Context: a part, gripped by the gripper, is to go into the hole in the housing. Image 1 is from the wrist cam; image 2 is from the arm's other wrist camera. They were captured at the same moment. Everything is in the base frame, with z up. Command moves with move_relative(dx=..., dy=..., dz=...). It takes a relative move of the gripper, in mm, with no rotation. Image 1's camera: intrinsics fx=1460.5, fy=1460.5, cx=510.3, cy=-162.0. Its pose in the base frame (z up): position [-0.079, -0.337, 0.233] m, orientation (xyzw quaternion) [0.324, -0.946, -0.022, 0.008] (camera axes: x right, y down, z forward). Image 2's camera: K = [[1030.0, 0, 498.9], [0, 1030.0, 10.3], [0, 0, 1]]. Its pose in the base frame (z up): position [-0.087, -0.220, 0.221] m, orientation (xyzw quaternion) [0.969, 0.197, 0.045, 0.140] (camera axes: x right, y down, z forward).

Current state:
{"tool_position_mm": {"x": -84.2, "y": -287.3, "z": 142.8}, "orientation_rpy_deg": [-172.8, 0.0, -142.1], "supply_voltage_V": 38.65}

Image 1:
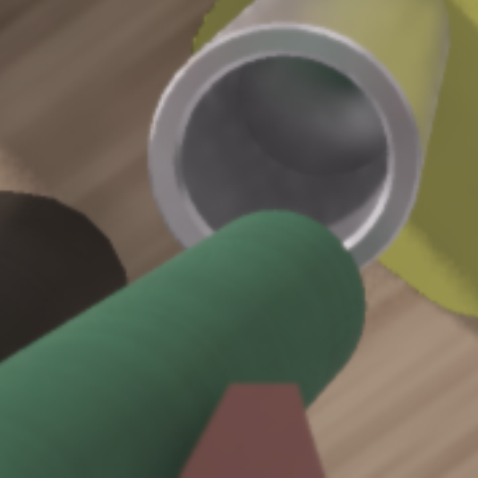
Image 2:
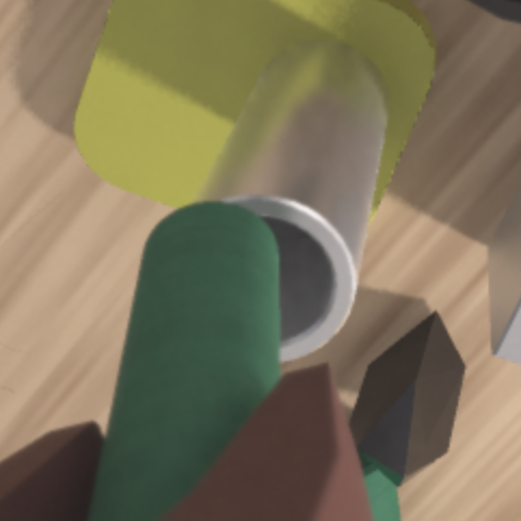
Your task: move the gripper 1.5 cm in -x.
move_relative(dx=-15.0, dy=0.0, dz=0.0)
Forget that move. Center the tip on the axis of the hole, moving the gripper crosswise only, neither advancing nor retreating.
move_relative(dx=6.7, dy=-7.1, dz=0.0)
